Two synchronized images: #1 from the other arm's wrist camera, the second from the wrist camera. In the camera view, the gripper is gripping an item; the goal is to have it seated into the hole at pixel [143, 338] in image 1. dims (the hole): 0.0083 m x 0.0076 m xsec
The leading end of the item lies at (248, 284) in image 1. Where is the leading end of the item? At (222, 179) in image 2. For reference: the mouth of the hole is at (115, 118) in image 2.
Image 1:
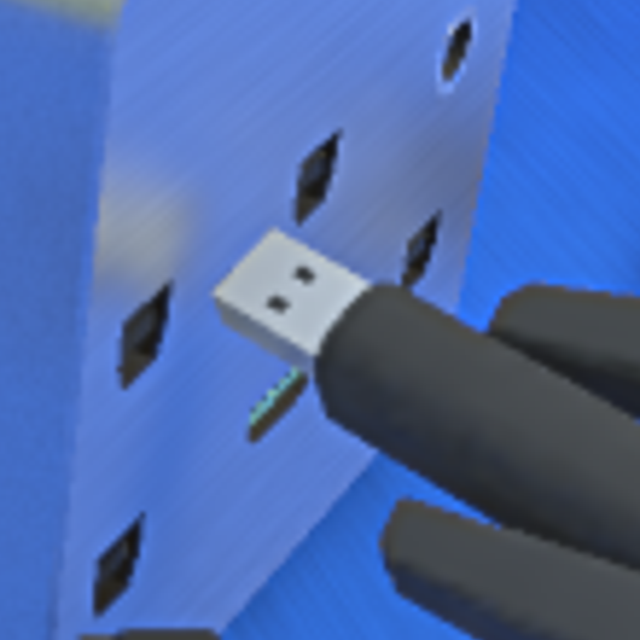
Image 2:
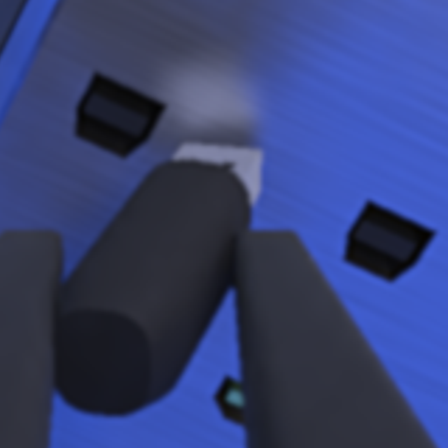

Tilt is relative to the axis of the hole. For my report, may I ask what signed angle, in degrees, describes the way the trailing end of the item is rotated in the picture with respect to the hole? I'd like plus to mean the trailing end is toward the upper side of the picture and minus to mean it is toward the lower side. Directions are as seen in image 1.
-8.3°

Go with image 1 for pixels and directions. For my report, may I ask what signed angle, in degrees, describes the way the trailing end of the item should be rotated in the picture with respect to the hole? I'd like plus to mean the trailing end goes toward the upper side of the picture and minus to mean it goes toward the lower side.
+8.3°

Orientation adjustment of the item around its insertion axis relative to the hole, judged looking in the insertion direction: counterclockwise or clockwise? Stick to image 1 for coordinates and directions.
clockwise

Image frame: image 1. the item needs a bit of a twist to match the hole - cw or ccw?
cw

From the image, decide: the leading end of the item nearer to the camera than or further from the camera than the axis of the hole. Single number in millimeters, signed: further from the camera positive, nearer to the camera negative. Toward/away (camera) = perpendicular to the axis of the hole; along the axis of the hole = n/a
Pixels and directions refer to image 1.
9.8

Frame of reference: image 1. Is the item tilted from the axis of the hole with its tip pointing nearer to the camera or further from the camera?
further

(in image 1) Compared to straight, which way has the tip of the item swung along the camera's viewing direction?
Away from the camera

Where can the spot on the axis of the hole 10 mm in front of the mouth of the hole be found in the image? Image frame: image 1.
(251, 382)

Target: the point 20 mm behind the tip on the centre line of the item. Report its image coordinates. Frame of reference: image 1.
(434, 395)

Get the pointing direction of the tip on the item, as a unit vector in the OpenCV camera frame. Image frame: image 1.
[-0.69, -0.42, 0.59]

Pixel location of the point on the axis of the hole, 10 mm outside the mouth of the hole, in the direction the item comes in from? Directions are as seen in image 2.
(110, 159)

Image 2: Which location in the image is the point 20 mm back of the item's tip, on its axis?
(176, 248)

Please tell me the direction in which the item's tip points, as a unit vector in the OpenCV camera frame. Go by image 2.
[0.28, -0.34, 0.90]

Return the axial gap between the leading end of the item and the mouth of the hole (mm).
3.2

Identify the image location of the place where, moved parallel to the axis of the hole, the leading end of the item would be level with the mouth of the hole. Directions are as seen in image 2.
(222, 166)

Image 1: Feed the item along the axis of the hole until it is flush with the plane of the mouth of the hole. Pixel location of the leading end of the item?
(214, 271)

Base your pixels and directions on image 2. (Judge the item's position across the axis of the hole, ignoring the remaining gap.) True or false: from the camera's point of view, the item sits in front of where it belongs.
False

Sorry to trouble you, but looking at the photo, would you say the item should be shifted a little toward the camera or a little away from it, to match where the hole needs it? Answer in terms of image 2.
toward

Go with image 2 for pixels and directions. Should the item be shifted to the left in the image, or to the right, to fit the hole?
It should be shifted to the left.

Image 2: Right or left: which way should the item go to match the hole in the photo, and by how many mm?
Left, 11.3 mm

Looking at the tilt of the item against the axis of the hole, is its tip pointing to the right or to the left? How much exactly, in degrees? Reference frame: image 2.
12.7° right
